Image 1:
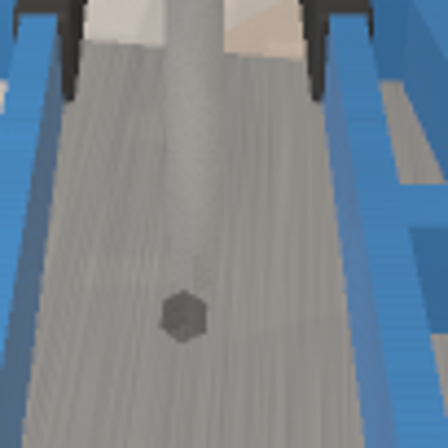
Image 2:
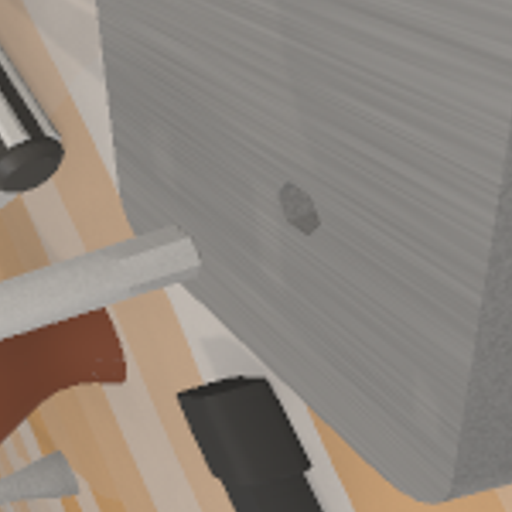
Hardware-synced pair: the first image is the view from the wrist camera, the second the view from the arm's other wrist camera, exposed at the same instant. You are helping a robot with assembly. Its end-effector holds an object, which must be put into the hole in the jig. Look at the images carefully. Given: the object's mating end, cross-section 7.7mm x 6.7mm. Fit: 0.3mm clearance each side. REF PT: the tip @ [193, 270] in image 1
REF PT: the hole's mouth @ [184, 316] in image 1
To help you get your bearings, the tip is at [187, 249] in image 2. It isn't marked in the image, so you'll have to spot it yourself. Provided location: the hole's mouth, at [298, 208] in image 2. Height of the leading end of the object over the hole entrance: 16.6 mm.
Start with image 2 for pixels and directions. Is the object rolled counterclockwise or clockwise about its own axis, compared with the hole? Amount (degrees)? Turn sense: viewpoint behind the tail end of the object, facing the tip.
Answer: counterclockwise, 6 degrees
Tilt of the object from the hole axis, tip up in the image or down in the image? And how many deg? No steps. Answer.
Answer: 0 degrees
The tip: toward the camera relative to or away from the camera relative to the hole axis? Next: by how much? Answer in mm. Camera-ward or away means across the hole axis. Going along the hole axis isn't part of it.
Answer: toward, 3.4 mm
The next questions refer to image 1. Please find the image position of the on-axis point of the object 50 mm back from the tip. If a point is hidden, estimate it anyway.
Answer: [193, 30]
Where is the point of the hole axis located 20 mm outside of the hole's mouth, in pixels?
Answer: [183, 235]
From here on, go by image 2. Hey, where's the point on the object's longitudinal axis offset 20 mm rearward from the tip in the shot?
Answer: [43, 296]
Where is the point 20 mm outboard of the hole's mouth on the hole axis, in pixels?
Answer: [151, 256]
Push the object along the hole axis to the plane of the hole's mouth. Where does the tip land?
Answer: [314, 208]
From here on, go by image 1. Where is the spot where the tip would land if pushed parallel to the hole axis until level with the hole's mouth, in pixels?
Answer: [193, 336]
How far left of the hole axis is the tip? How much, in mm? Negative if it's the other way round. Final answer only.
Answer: -1.5
